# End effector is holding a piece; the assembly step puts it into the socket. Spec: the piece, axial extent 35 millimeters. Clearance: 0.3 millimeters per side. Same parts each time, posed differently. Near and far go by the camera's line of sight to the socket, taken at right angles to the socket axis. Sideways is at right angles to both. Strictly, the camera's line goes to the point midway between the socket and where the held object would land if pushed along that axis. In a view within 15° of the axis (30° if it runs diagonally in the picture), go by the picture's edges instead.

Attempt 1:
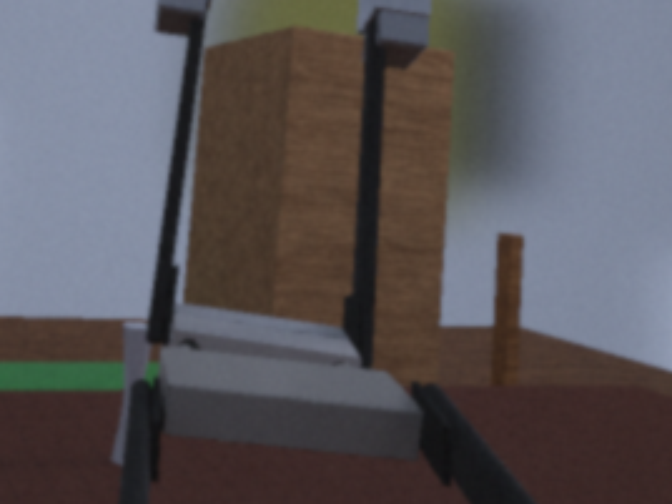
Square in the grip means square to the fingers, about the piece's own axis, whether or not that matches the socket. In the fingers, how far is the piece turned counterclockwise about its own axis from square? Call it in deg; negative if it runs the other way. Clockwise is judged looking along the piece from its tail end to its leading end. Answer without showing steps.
-7

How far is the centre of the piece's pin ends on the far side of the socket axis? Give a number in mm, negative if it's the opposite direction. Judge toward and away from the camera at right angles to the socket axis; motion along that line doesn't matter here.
-3.9

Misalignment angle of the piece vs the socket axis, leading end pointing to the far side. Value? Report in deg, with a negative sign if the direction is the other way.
+1

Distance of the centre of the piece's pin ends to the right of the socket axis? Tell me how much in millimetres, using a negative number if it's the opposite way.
-0.7

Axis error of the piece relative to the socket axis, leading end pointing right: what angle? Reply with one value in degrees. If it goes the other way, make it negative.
-4

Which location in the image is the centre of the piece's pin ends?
[262, 363]

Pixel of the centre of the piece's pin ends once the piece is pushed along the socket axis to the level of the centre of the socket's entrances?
[257, 347]

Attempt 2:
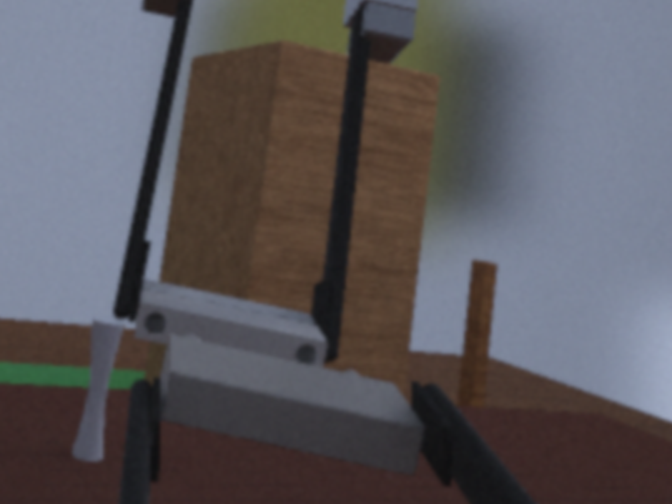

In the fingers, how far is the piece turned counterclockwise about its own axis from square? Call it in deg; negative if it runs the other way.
-12

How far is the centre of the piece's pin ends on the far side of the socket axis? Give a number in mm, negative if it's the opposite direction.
+4.8

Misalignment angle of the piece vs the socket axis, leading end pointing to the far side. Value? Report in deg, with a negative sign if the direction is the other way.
+1

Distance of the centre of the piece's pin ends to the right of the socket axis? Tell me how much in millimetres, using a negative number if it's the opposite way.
+7.3

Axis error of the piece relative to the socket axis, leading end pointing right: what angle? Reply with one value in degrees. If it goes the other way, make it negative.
+1

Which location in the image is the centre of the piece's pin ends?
[270, 361]

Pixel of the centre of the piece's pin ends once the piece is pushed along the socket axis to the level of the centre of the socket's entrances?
[264, 348]

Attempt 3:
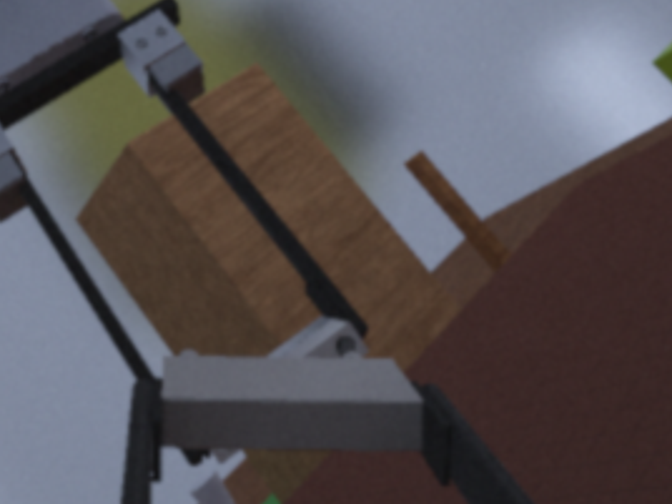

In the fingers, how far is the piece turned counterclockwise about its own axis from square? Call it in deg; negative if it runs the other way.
0

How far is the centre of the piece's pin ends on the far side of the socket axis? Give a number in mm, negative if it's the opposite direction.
-11.7

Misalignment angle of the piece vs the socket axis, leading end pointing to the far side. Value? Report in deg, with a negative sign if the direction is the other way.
0

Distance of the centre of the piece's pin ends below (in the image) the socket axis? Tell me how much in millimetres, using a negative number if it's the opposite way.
-4.8

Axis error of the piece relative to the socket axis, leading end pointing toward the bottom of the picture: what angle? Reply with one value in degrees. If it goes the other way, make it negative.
-16

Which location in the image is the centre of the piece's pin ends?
[270, 359]

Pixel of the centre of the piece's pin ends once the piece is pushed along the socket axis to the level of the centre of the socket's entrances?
[255, 352]

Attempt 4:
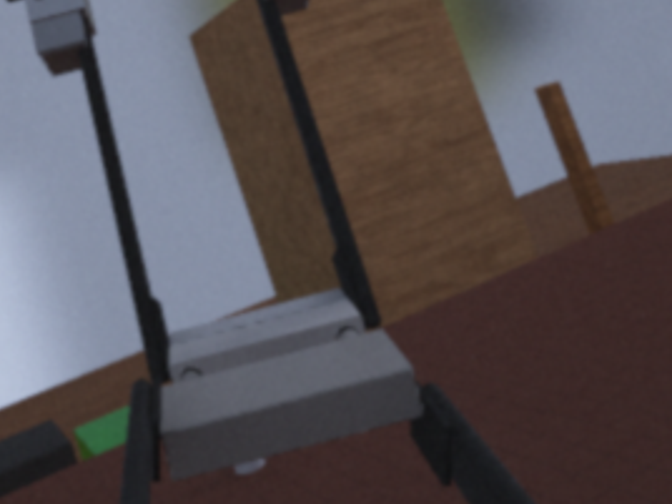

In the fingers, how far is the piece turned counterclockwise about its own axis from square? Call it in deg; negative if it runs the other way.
+16

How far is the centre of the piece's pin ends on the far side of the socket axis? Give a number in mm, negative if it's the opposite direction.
0.0

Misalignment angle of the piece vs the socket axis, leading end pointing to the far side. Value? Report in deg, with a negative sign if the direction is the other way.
0

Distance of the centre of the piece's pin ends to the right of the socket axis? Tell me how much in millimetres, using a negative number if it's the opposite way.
0.0

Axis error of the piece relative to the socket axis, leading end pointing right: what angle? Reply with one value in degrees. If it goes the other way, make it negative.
0

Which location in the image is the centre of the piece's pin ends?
[269, 360]

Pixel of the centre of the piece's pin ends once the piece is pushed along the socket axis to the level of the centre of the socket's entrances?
[269, 358]

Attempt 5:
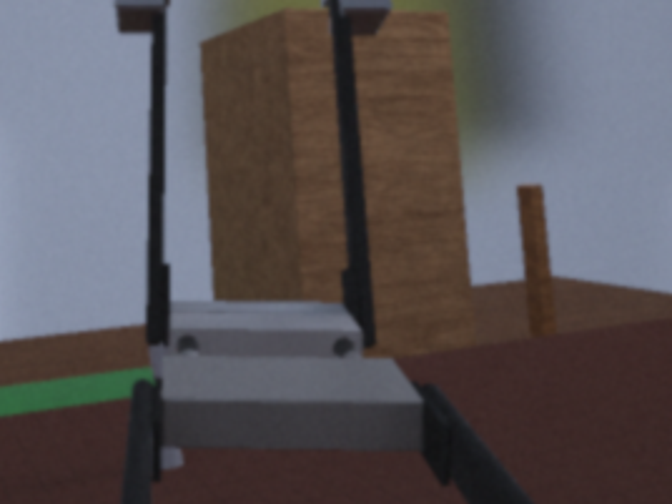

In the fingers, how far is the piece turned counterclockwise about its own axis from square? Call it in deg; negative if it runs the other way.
0

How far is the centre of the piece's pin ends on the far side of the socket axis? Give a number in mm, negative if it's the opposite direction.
0.0

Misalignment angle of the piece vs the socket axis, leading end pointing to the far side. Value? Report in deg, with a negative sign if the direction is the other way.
0

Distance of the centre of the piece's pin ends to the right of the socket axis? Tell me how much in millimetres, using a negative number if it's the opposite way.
0.0

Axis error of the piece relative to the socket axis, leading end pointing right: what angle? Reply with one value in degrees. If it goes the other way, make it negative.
0

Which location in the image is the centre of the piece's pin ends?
[270, 359]

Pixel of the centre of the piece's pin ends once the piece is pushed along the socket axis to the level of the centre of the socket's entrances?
[265, 347]

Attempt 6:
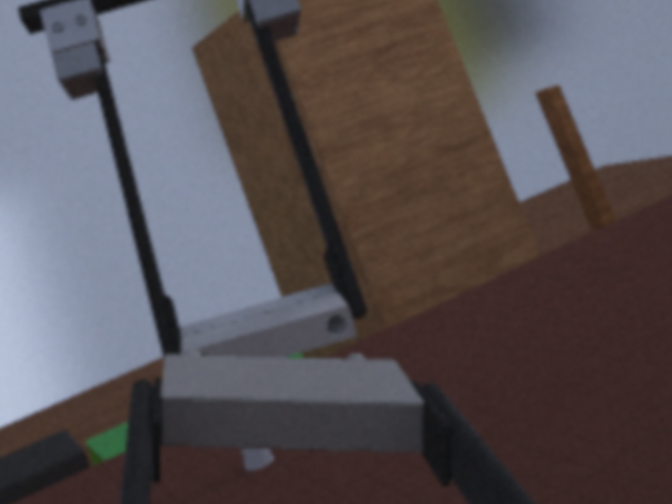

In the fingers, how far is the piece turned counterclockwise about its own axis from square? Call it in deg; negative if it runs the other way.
0

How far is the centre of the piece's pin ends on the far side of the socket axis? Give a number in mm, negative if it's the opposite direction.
-7.0

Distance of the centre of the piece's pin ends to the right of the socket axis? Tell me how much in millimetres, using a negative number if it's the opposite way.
-0.3

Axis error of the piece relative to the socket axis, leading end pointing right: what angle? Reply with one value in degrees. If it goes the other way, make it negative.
+1

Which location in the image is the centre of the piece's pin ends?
[273, 360]

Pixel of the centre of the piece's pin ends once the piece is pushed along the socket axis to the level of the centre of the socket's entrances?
[259, 321]

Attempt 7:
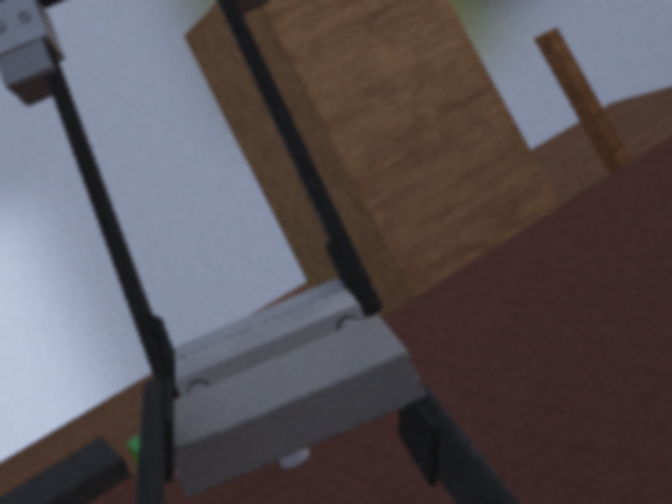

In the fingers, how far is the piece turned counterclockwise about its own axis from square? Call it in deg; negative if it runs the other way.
+24

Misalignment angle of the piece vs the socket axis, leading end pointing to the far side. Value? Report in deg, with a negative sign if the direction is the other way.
0

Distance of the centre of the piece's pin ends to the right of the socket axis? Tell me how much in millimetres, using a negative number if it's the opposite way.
0.0

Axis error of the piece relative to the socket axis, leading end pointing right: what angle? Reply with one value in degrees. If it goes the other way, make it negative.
0

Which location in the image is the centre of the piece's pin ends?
[273, 359]

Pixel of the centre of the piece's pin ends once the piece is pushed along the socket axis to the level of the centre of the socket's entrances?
[273, 359]

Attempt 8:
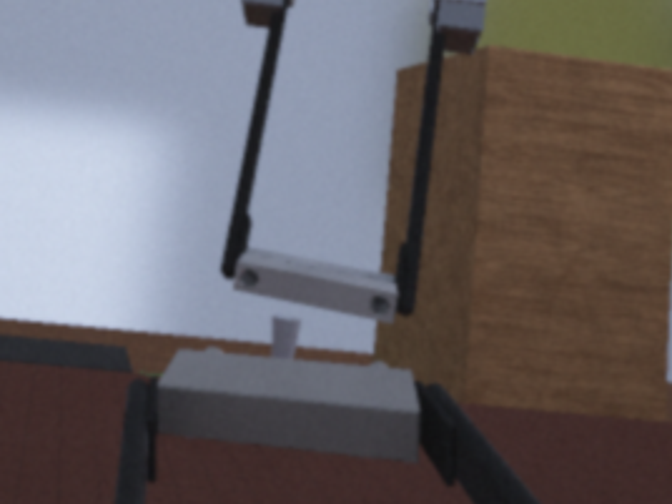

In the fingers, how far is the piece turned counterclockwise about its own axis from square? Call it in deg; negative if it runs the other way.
0

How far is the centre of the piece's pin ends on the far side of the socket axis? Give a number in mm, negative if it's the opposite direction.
+4.3

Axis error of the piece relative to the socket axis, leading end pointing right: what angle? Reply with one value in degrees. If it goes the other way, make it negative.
-1

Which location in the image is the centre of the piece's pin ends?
[294, 363]

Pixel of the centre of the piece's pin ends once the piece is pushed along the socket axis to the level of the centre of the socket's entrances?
[310, 305]
